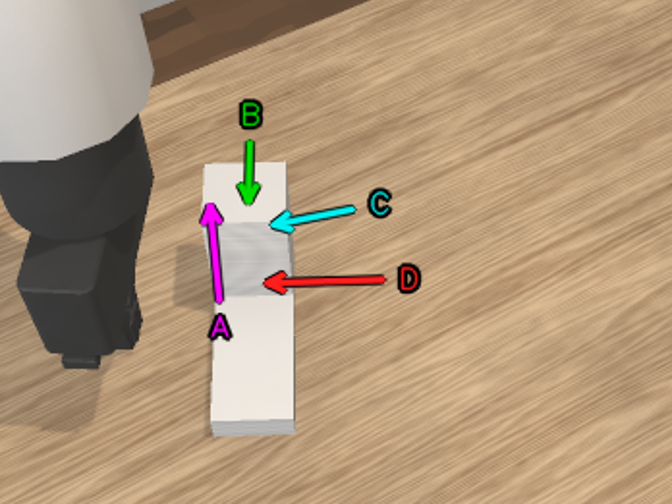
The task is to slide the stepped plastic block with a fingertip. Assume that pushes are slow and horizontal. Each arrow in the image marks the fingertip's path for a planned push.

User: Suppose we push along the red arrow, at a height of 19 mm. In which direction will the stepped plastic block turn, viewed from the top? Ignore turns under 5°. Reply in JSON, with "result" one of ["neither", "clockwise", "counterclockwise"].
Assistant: {"result": "neither"}
